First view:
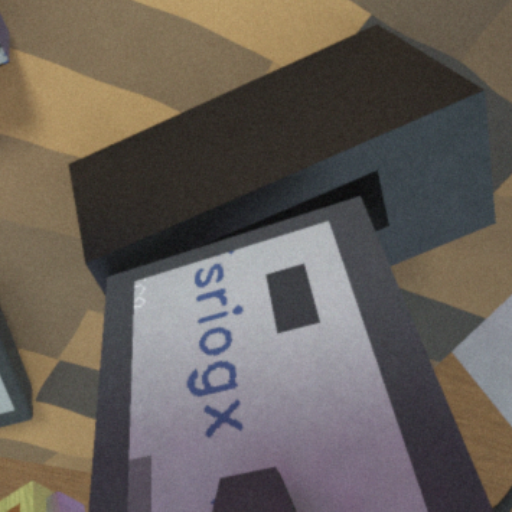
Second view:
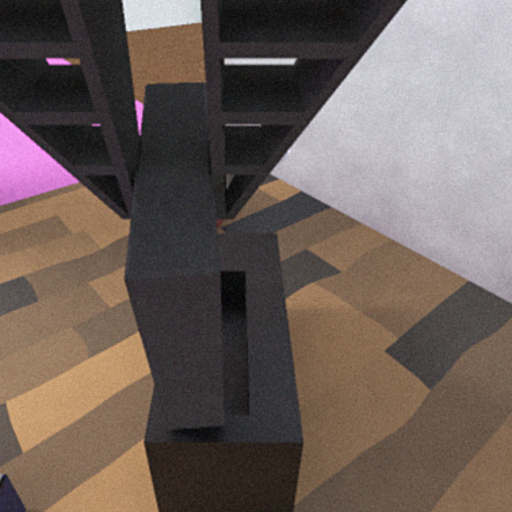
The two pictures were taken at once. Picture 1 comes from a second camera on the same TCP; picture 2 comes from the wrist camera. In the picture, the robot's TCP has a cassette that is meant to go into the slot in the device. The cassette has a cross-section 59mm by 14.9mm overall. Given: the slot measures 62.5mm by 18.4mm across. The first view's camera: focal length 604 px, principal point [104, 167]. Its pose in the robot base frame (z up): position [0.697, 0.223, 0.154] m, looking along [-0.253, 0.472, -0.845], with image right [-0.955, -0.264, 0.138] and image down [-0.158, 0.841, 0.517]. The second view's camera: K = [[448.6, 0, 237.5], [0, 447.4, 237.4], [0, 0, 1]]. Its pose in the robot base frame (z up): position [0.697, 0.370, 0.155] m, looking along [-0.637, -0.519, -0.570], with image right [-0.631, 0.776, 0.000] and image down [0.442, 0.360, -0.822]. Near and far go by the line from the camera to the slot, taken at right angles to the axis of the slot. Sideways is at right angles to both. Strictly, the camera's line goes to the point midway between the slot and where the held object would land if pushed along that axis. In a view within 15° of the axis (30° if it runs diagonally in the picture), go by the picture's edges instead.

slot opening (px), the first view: [261, 250]
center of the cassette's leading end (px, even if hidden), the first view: [236, 258]
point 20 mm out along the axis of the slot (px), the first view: [294, 309]
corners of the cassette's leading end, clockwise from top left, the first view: [112, 275], [356, 197], [371, 239], [136, 308]
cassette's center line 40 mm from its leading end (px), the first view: [261, 423]
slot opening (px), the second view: [219, 330]
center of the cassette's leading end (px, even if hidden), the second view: [194, 331]
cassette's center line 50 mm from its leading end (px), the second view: [181, 216]
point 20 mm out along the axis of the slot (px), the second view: [217, 284]
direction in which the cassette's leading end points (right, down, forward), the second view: [-0.01, 0.67, 0.74]
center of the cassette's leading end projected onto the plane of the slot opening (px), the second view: [195, 345]
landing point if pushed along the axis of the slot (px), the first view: [227, 240]
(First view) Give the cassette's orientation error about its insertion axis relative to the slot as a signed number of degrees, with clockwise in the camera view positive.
-5°
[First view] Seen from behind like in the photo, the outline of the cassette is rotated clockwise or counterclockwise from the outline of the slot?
counterclockwise
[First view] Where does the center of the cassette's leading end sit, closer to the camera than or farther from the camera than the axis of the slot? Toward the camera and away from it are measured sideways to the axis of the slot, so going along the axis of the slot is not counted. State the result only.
closer
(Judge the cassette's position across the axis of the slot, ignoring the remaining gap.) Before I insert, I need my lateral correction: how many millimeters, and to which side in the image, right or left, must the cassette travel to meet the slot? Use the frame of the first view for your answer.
6.0 mm, right
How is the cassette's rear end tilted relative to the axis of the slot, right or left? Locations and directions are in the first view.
left
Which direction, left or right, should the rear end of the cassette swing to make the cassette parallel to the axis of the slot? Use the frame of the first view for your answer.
right
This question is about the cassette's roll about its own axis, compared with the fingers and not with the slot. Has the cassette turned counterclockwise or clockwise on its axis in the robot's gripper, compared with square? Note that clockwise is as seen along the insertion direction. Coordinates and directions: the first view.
counterclockwise
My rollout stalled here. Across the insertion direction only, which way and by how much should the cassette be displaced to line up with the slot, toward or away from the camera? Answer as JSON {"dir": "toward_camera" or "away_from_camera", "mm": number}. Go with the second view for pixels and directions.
{"dir": "away_from_camera", "mm": 5.8}
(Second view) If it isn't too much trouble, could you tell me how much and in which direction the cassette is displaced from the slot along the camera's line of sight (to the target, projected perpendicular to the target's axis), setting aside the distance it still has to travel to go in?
5.8 mm toward the camera
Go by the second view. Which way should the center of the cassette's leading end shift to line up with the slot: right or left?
right
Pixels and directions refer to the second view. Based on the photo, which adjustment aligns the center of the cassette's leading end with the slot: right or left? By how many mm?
right, 8.0 mm
